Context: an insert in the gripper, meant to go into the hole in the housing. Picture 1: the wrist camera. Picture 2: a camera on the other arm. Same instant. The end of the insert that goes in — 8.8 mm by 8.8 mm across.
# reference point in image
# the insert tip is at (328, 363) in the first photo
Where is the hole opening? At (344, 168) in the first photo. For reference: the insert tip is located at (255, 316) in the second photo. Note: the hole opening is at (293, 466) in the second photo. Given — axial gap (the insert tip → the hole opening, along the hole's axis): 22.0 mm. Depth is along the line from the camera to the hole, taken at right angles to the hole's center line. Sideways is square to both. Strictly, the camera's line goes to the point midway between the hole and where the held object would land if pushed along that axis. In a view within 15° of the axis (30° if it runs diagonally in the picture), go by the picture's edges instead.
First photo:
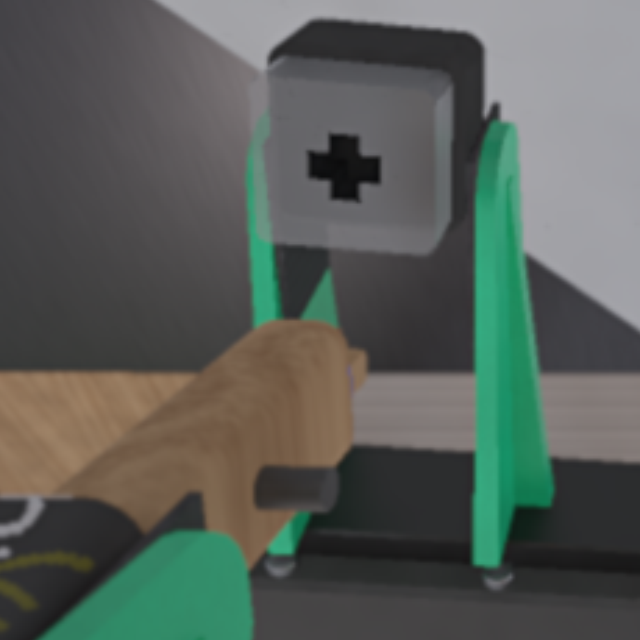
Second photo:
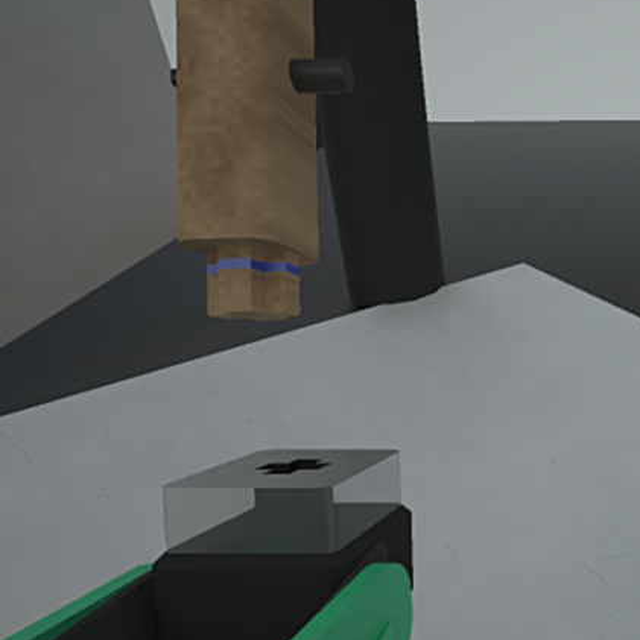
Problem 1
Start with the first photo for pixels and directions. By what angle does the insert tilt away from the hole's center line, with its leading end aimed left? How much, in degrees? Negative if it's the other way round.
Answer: -2

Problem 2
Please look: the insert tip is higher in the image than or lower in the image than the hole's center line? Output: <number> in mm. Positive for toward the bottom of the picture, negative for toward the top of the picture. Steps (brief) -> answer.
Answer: Leading end at (328, 363), hole at (344, 168)
Gap along the axis ≈ 22.0 mm
Pushed straight in, it lands at (383, 277)
Its miss has a component of 111.0 px toward the bottom of the picture
Scale that way ≈ 7.21 px/mm
Offset = 111.0 / 7.21 = 15.4 mm
Answer: +15.4

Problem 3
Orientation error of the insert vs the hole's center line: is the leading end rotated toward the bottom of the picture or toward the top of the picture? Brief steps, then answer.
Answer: Leading end at (328, 363)
20 mm back along its center line: (250, 441)
If it were straight, that would be at (263, 466)
The difference has a component of 24.8 px toward the top of the picture
At about 8.76 px/mm, that's 24.8 / 8.76 = 2.8 mm
Its rear end leans asin(2.8 / 20) = 8° that way, so its leading end points toward the bottom of the picture
Answer: Down
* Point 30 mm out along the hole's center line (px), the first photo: (254, 273)
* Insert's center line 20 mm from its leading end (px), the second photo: (252, 153)
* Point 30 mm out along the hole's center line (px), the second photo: (285, 256)
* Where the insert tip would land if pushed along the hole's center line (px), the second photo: (262, 495)

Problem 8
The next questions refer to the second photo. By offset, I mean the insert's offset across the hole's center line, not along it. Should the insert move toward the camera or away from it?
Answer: away

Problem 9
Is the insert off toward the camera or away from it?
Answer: toward

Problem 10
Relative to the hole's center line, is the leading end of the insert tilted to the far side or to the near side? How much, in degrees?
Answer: Near side, 8°
